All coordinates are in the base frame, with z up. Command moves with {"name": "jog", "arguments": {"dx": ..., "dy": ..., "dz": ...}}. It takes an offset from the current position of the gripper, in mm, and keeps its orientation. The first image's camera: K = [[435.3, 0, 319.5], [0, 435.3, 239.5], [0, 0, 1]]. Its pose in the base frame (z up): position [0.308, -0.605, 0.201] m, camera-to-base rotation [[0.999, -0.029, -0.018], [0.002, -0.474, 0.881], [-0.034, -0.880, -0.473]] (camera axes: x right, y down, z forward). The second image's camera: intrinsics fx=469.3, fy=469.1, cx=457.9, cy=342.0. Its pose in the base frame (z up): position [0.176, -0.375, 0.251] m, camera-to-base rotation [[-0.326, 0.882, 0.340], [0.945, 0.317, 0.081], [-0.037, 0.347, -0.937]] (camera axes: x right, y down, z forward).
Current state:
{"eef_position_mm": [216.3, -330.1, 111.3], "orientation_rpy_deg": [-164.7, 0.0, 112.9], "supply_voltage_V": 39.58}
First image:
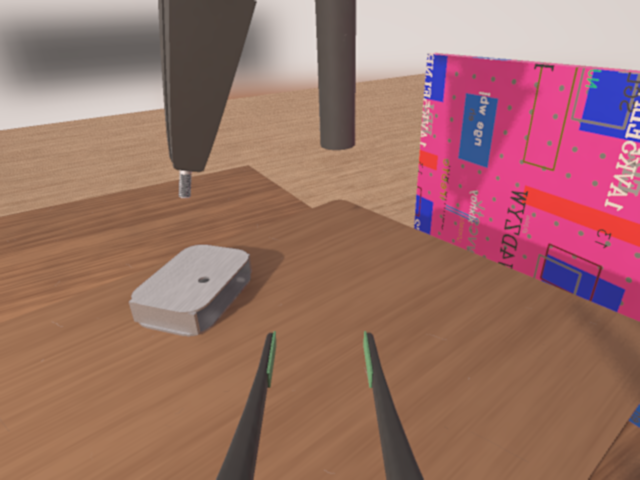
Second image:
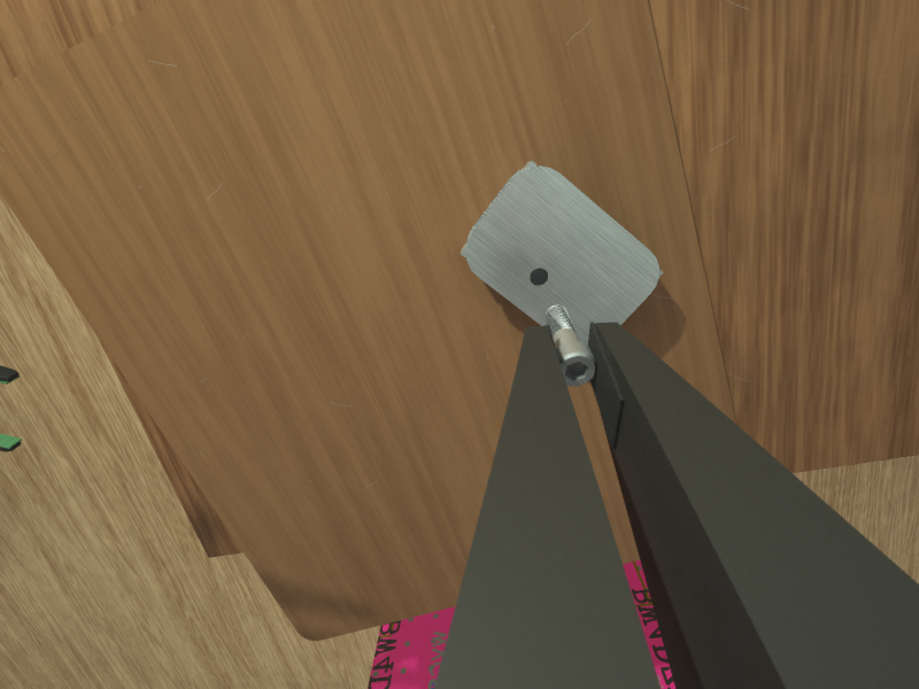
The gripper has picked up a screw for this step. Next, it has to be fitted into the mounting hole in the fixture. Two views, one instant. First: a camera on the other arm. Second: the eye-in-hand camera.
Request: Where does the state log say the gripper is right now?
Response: [216.3, -330.1, 111.3]
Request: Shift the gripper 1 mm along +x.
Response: {"name": "jog", "arguments": {"dx": 1.0, "dy": 0.0, "dz": 0.0}}
